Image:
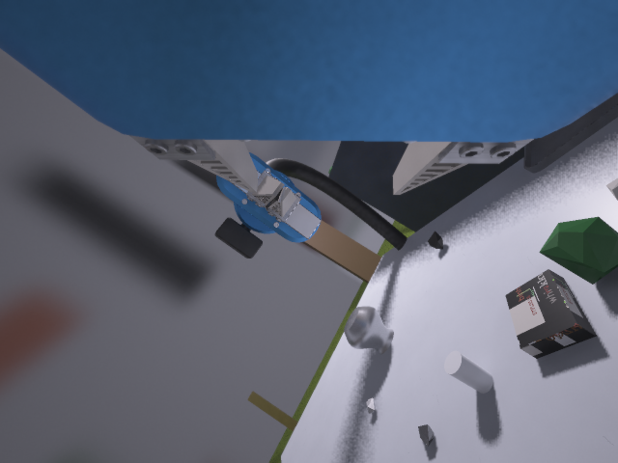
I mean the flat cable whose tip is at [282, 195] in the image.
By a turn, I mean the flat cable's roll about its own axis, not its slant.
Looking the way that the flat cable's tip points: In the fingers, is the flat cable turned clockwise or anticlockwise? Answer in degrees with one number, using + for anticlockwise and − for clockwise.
-15.4
